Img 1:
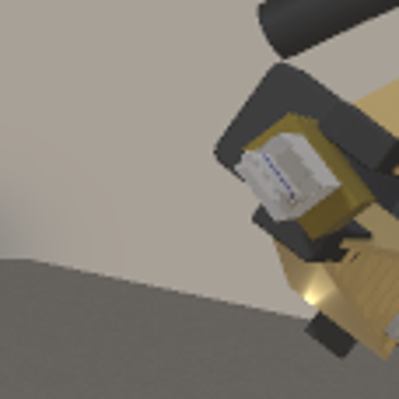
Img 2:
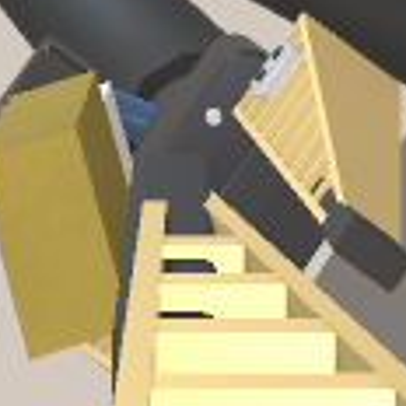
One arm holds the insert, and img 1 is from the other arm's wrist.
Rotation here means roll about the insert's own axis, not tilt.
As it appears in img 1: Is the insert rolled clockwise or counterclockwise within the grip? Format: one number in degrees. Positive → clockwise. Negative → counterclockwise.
17
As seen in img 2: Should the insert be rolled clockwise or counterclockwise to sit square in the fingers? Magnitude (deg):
clockwise, 17°
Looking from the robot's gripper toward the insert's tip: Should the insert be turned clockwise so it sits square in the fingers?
yes
